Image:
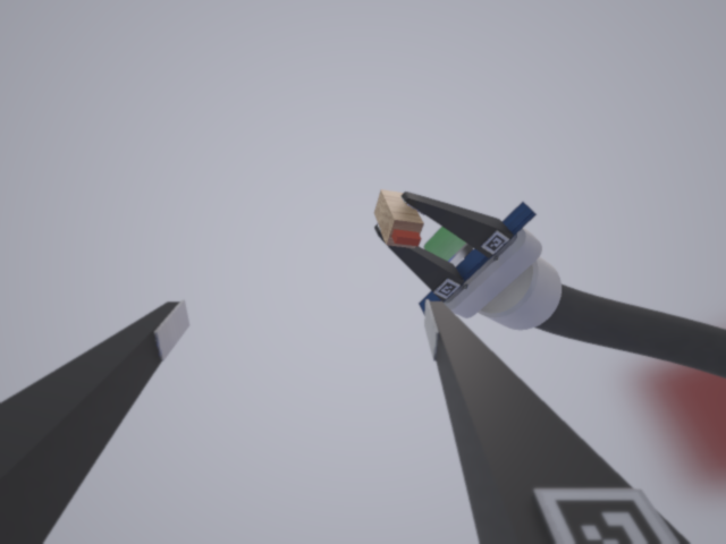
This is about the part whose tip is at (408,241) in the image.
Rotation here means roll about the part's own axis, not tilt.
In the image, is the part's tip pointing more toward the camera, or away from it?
Toward
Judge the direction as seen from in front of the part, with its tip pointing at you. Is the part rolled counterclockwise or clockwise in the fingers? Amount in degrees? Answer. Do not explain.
Counterclockwise, 24.2°
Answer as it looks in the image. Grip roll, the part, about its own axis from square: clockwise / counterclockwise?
Counterclockwise
